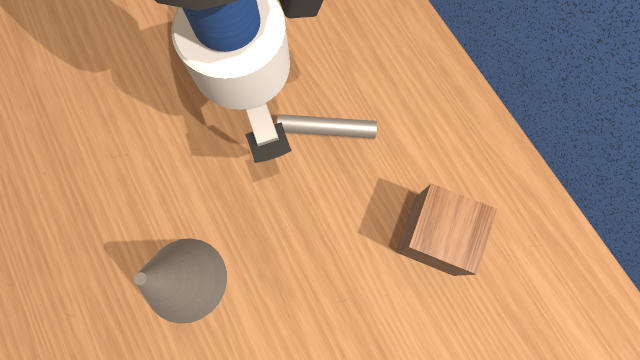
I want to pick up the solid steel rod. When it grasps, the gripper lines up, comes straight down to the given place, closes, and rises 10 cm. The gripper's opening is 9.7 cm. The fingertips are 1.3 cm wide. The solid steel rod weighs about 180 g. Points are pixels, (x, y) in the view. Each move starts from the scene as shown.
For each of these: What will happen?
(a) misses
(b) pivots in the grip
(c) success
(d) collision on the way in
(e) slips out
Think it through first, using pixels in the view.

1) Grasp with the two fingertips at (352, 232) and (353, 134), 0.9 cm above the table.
Way in: a finger hits the solid steel rod at (360, 128).
Answer: d

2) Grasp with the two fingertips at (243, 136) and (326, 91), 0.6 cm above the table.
Way in: clear.
The fingers overlap it by 1.2 cm from their tips.
They meet a corner or a slope.
That's too steep for friction to hold.
Answer: e

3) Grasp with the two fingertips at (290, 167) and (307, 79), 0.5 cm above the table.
Way in: clear.
The fingers overlap it by 1.2 cm from their tips.
Width at the pads: 1.7 cm
Once gripped, the pads press on it head-on.
Weight: about 180 g
Center of mass: (327, 126), 2.9 cm horizontally from the middle of where it's gripped
The pads can hold that.
Answer: c

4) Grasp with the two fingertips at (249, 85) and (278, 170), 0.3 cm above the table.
Way in: clear.
Between the pads: nothing. They close 0.6 cm to the side of it.
Answer: a
